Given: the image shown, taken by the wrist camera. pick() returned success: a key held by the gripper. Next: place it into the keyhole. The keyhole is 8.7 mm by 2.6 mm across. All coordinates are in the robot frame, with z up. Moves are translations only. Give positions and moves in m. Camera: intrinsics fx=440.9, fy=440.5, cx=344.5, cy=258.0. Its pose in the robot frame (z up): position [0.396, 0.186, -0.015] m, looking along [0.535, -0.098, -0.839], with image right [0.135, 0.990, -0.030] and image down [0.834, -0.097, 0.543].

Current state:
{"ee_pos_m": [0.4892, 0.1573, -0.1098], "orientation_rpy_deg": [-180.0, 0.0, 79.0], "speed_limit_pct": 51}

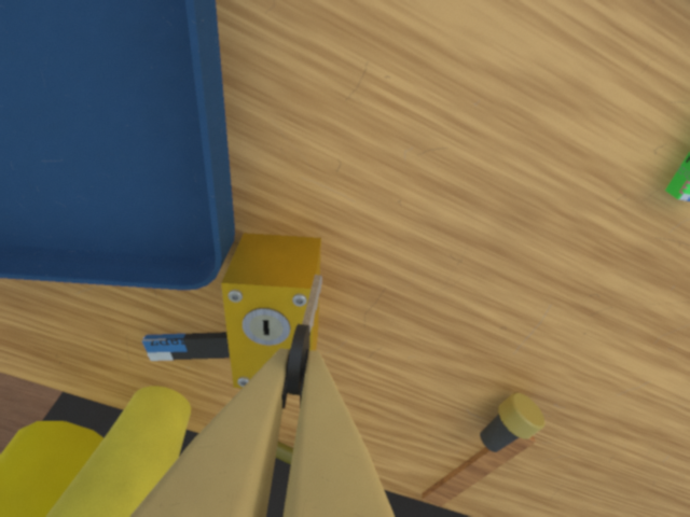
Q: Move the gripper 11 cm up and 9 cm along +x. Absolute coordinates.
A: [0.5792, 0.1573, 0.0002]
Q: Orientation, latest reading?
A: [-180.0, 0.0, 79.0]
